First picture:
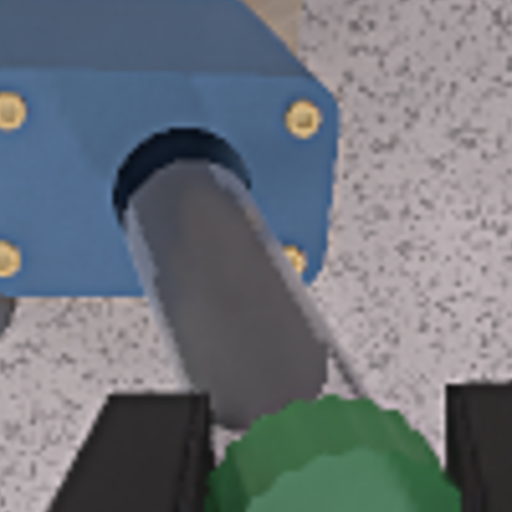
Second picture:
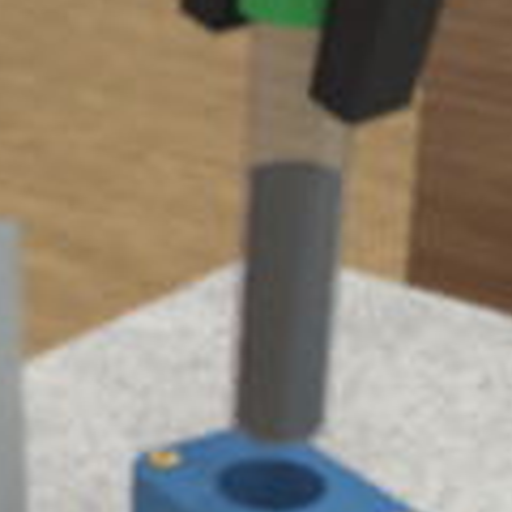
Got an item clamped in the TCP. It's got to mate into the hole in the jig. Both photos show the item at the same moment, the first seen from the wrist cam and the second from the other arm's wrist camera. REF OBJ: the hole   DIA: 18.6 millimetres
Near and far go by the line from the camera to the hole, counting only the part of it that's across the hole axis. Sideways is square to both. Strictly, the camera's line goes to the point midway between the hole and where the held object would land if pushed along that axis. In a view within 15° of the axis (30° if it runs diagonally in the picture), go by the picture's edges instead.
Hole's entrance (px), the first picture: (182, 194)
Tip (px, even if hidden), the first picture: (189, 221)
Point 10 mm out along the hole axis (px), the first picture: (195, 220)
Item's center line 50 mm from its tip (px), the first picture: (272, 398)
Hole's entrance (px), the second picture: (271, 484)
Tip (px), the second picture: (278, 430)
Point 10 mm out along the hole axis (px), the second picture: (274, 428)
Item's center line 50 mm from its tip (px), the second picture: (298, 137)
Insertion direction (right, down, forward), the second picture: [-0.07, 0.95, 0.30]
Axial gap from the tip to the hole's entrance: 10.1 mm
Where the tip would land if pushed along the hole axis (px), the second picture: (274, 486)
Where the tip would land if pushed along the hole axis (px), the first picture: (176, 195)
